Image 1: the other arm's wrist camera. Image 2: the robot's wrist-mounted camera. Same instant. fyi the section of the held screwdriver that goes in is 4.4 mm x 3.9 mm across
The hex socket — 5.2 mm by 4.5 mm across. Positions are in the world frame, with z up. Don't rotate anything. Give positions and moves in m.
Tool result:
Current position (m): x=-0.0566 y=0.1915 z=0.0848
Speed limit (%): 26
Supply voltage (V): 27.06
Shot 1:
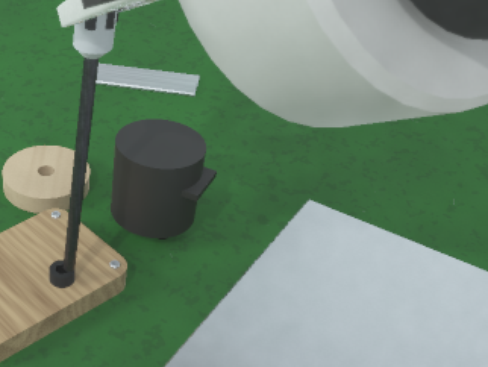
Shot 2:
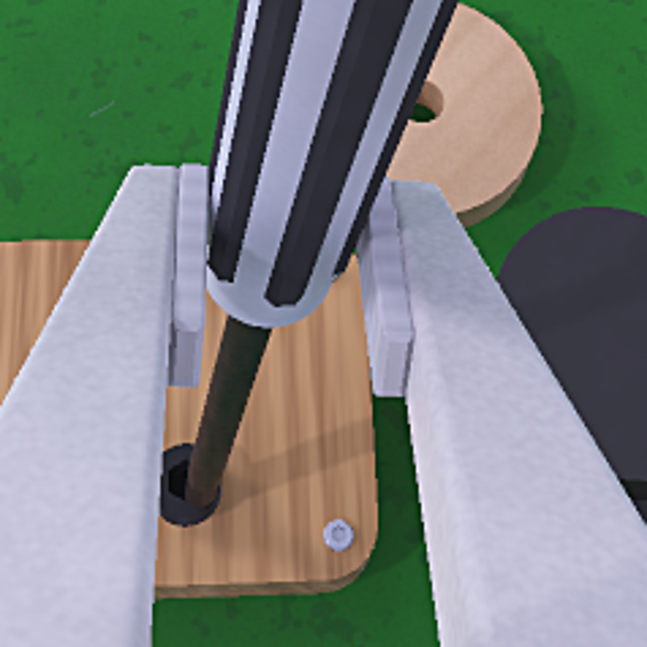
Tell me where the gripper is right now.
x=-0.0566 y=0.1915 z=0.0848
